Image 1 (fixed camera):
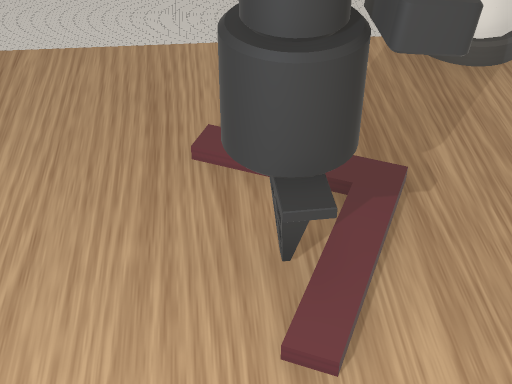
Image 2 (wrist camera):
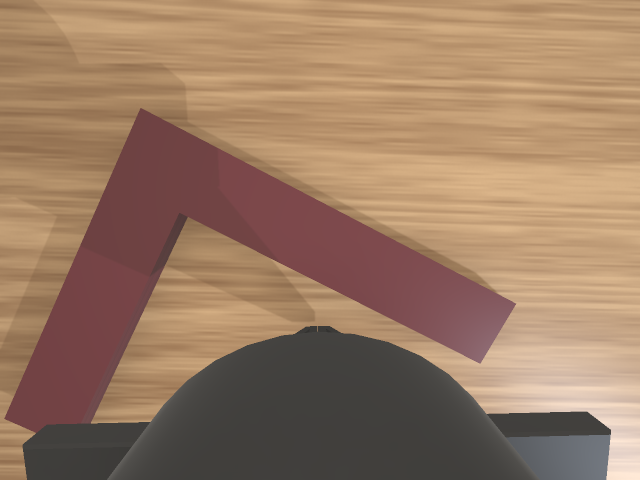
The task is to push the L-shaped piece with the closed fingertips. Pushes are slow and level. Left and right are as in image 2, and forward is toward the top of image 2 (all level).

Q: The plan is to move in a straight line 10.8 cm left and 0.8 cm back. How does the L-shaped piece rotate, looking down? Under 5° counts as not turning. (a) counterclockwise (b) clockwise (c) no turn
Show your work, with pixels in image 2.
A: The push goes from [317, 331] to [54, 352].
In image 2, it goes mostly left.
The center of mass is at [229, 270].
The push's line passes below the center of mass.
Pushing left, below the center of mass, turns it clockwise.
Answer: b

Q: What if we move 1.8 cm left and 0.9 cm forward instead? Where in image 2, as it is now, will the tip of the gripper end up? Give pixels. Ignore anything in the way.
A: [272, 309]
